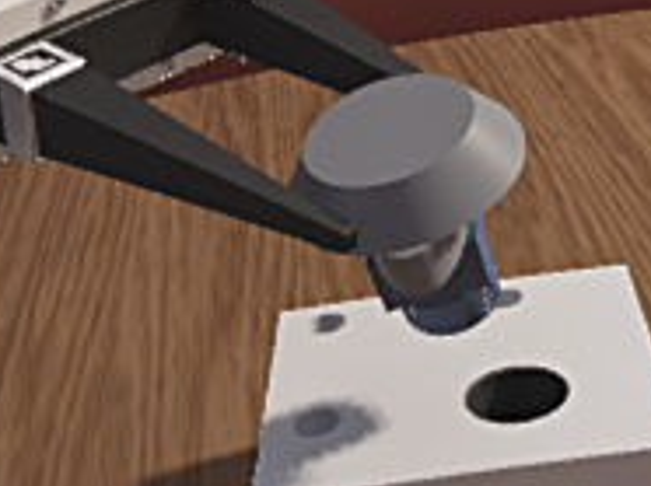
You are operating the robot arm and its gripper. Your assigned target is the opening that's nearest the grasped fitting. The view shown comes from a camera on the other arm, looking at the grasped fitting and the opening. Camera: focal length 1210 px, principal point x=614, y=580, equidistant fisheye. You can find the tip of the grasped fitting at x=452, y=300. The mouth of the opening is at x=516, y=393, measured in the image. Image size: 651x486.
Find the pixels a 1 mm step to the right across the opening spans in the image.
4.1
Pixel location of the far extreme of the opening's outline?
x=512, y=368
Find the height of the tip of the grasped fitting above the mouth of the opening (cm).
2.4
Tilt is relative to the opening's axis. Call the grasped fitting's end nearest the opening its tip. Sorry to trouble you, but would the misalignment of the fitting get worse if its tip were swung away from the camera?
Yes
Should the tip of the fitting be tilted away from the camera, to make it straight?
No
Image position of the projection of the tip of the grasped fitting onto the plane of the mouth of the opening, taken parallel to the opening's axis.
x=465, y=385
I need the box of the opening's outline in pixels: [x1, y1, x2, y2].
[467, 367, 565, 422]
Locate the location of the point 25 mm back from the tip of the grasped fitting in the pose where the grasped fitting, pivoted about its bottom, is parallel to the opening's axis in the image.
x=439, y=206
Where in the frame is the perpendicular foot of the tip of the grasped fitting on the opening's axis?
x=505, y=307
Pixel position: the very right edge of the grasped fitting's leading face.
x=499, y=289
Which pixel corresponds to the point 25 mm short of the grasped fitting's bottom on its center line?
x=424, y=225
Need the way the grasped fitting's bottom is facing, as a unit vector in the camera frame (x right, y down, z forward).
[0.16, 0.50, 0.85]
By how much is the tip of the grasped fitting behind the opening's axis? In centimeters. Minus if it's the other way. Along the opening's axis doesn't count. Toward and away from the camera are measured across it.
0.7
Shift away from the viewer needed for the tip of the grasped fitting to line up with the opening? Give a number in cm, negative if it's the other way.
-0.7
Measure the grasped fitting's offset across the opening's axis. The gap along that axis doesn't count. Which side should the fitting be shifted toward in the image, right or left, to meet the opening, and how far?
Right, 12 mm
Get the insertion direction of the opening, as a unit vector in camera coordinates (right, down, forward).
[0.05, 0.74, 0.67]
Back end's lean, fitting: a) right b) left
b
